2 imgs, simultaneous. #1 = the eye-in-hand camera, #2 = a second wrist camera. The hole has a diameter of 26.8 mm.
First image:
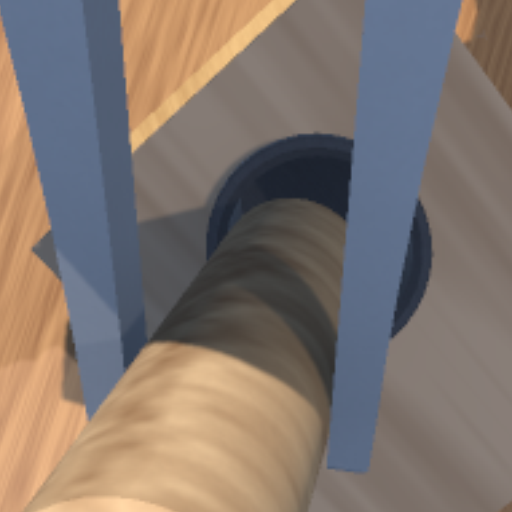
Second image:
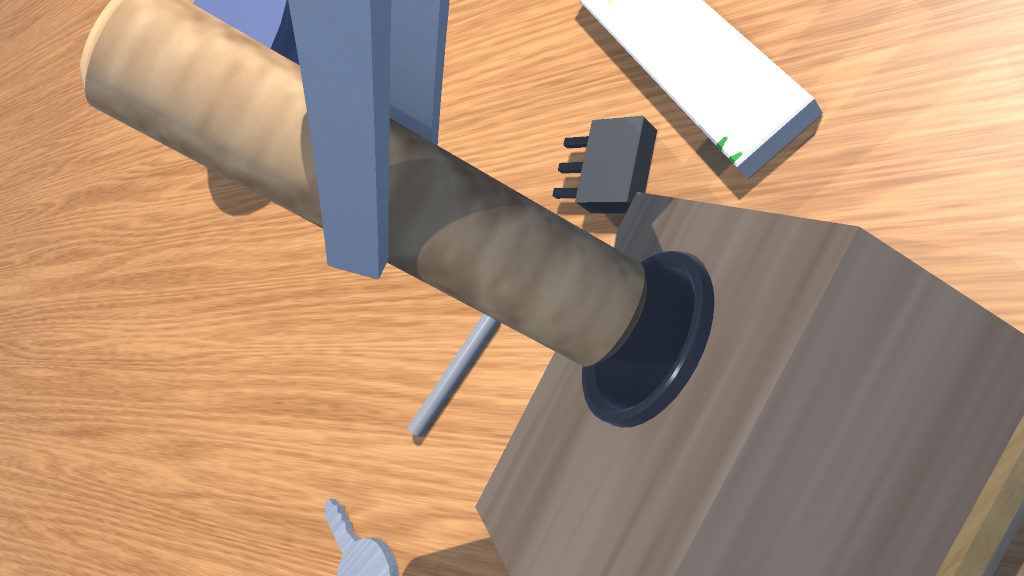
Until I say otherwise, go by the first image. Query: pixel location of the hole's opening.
(320, 255)
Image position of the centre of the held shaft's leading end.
(296, 270)
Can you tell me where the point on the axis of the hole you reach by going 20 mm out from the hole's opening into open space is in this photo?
(320, 289)
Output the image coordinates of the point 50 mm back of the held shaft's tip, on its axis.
(230, 409)
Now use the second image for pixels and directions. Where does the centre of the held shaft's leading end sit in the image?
(618, 318)
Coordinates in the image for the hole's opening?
(635, 333)
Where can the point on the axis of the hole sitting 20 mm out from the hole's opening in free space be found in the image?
(540, 286)
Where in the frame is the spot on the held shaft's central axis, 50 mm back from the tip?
(365, 178)
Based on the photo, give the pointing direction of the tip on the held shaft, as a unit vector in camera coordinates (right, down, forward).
[0.86, 0.47, 0.22]
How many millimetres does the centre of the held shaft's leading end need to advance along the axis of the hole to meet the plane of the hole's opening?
2.4 mm
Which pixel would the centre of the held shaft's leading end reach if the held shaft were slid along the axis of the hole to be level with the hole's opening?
(628, 323)
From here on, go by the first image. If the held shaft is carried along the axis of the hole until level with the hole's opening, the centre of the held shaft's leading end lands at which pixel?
(297, 266)
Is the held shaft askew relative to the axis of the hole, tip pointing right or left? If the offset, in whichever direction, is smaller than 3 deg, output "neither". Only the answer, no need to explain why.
right
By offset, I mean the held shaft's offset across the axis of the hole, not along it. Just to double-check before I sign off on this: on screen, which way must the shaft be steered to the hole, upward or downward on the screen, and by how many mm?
Upward, 1.5 mm
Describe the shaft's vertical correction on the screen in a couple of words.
Move it up
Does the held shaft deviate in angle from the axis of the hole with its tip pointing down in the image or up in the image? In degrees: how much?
up, 3 deg
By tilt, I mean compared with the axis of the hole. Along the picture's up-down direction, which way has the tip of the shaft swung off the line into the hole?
Upward
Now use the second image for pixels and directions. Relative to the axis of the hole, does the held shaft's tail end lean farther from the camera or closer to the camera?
farther
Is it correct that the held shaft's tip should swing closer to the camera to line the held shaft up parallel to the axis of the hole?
no
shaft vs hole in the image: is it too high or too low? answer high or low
high
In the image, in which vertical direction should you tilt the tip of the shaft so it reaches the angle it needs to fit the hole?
Up
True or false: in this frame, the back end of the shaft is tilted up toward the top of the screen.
True
